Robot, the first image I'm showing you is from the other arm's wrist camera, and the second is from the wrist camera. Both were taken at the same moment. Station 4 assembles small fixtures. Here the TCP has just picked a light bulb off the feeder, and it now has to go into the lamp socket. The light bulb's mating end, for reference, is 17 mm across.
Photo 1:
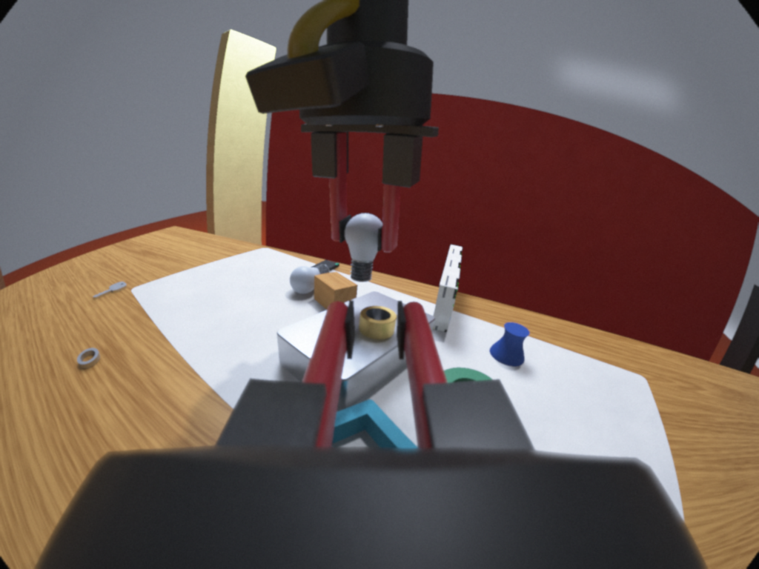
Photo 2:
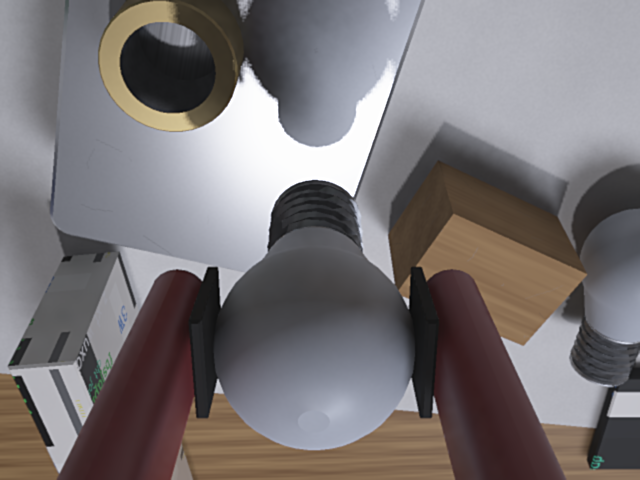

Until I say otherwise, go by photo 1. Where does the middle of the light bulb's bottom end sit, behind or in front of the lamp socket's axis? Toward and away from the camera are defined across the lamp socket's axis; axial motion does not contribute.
behind
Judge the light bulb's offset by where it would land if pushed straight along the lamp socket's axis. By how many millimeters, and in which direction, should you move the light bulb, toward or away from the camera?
32.7 mm toward the camera
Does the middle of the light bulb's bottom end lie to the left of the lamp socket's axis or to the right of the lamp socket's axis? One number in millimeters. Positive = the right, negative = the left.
-15.6
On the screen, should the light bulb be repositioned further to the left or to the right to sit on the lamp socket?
It should be repositioned further to the right.
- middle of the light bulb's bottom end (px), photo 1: [360, 278]
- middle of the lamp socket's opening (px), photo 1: [378, 314]
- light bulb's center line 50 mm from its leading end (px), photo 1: [366, 214]
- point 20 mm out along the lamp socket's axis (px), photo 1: [381, 287]
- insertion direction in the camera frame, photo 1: [-0.11, 0.91, 0.41]
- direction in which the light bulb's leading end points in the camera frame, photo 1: [-0.11, 0.91, 0.41]
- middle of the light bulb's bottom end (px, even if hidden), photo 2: [315, 216]
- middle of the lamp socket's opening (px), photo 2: [167, 69]
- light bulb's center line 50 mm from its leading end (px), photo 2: [313, 420]
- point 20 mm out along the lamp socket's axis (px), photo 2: [145, 115]
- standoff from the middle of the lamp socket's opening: 11.5 mm
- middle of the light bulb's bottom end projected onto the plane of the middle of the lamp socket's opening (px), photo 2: [316, 185]
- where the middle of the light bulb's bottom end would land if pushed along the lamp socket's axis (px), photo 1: [359, 291]
